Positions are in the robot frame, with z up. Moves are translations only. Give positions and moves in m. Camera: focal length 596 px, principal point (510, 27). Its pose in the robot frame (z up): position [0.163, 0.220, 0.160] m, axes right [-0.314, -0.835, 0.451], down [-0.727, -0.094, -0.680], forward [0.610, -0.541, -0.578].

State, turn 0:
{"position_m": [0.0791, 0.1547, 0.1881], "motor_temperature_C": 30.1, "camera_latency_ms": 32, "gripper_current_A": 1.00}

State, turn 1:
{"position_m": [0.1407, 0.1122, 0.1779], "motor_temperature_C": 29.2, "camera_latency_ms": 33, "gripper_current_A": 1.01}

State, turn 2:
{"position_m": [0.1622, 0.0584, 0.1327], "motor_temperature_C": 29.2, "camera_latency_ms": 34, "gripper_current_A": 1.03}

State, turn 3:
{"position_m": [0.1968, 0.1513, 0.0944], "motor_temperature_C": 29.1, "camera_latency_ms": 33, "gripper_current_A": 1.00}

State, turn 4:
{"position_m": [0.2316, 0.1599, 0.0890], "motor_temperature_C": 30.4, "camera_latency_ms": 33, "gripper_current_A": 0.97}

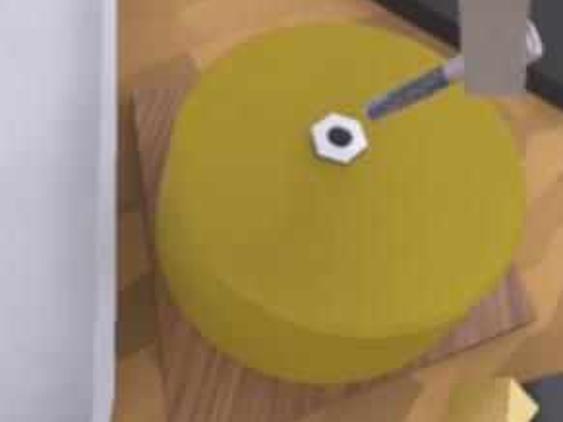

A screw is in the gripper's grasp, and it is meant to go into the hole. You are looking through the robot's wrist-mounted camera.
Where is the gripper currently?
[0.2316, 0.1599, 0.0890]
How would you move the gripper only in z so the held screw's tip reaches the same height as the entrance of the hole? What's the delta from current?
[0.0000, 0.0000, -0.0104]
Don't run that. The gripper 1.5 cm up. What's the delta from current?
[0.0000, 0.0000, 0.0150]
